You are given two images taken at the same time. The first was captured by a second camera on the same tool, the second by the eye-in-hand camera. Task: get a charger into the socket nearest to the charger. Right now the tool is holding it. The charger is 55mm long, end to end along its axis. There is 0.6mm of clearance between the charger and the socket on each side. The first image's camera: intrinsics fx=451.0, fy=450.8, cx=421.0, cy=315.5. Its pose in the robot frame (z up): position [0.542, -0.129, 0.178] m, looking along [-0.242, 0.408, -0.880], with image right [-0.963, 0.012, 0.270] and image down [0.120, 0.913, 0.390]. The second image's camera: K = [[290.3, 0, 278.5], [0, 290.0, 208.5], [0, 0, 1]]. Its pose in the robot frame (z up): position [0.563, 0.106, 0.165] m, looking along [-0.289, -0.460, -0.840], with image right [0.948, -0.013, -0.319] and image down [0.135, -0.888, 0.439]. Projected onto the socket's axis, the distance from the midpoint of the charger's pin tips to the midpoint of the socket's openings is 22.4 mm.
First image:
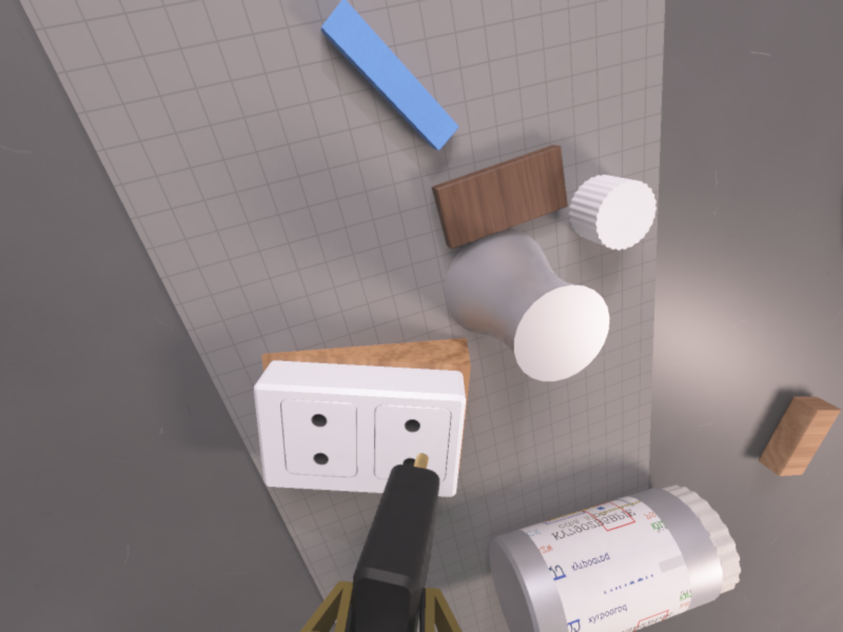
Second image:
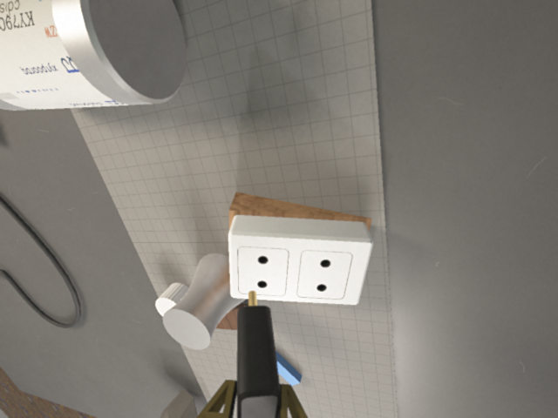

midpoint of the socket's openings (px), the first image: x=411, y=445
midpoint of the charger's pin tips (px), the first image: x=420, y=479
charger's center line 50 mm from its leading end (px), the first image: x=385, y=614
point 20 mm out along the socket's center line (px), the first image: x=408, y=481
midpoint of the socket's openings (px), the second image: x=262, y=272
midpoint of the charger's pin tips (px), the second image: x=251, y=304
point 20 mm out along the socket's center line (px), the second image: x=259, y=297
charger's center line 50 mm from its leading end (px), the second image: x=257, y=406
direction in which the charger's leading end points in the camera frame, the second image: [-0.12, -0.52, 0.85]
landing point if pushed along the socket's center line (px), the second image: x=255, y=276
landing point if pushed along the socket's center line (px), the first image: x=422, y=438
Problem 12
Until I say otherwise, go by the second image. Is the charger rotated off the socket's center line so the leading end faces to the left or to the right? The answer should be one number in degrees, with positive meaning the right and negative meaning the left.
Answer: -9
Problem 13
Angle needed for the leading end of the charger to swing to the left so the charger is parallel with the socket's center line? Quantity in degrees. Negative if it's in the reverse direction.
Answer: -9
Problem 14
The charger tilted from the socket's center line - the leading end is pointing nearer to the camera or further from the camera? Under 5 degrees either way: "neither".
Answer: neither
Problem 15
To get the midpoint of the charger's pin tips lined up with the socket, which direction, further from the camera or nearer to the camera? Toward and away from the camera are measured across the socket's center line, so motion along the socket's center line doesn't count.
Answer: nearer
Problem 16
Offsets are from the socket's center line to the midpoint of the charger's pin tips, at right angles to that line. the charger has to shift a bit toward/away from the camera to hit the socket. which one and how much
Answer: toward, 3.8 mm
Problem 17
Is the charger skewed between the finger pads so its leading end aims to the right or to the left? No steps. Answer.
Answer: left
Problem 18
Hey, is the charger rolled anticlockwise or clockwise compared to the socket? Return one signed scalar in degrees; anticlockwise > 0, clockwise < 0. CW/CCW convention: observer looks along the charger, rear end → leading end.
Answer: -2
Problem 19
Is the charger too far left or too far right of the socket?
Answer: left
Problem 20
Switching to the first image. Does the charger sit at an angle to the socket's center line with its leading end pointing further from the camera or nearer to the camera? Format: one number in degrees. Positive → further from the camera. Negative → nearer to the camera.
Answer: 3
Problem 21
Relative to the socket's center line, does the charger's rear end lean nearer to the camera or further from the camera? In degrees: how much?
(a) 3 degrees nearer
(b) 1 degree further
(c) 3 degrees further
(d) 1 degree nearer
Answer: a
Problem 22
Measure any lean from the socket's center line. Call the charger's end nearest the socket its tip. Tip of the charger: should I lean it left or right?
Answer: Left.
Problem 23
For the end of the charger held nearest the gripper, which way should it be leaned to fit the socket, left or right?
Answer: right
